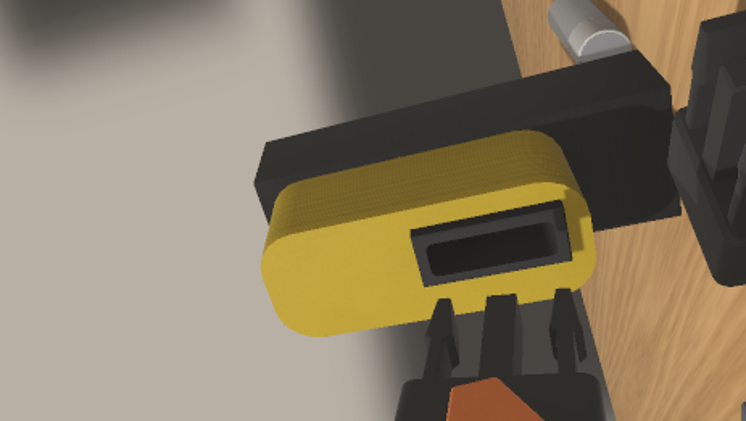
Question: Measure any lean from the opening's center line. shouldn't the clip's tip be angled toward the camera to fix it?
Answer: yes

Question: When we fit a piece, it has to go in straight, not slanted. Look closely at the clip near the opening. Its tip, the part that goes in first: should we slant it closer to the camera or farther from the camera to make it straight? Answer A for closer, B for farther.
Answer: A

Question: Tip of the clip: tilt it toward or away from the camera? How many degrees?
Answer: Toward, 4°

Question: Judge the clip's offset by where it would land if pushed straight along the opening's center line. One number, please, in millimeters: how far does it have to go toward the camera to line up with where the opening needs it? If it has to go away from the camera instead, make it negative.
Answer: -6.3 mm

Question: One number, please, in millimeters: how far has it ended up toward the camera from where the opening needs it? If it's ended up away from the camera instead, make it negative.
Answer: +6.3 mm

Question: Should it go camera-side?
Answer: No.

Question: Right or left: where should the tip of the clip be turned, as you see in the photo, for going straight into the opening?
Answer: left

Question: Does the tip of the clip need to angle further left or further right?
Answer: Further left

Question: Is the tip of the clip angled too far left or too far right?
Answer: Too far right
